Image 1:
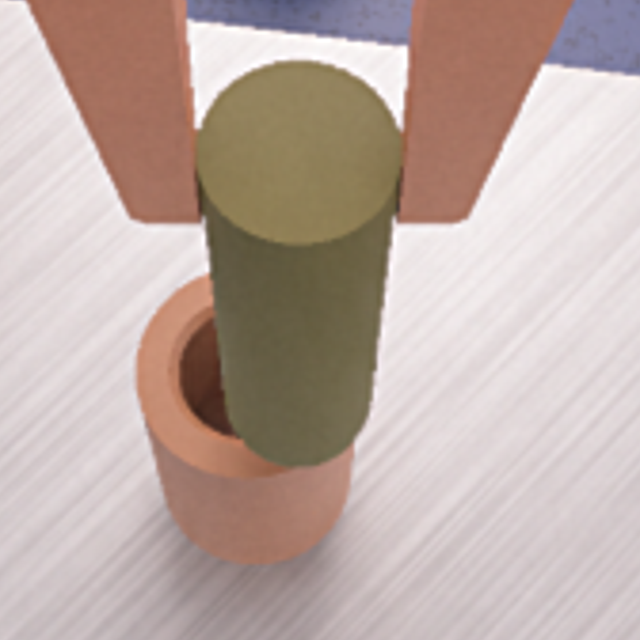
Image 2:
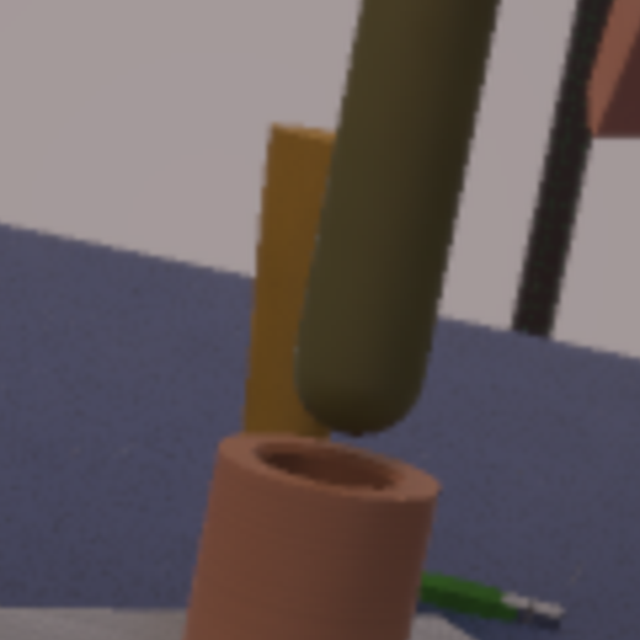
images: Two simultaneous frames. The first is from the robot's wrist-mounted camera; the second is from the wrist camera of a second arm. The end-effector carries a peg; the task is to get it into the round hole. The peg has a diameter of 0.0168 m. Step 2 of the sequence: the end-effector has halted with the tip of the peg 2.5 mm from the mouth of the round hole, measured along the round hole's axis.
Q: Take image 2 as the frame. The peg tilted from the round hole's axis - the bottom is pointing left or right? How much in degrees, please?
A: 0 degrees
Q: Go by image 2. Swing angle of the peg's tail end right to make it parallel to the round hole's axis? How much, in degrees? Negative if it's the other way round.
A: 0
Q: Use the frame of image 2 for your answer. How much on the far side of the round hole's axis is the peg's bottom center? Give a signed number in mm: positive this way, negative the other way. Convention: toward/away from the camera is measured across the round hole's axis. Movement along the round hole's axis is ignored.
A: 9.0
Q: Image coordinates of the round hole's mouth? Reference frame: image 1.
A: (248, 369)
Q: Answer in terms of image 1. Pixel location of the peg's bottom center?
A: (298, 416)
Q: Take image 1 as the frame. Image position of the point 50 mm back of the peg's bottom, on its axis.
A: (298, 250)
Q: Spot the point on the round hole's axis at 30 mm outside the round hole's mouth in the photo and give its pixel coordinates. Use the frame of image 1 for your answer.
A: (240, 275)
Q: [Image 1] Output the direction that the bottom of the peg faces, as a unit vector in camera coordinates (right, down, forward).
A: [-0.01, 0.36, 0.93]
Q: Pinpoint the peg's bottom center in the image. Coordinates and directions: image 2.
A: (346, 432)
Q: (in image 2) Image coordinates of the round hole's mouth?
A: (329, 465)
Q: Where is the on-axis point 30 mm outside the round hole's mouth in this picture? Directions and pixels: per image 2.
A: (375, 225)
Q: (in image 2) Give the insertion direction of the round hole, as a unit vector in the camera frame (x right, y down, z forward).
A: [-0.18, 0.97, 0.13]
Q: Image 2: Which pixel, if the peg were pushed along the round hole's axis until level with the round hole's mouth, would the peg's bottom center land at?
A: (342, 451)
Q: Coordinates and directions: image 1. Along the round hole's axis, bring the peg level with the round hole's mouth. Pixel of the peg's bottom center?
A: (298, 423)
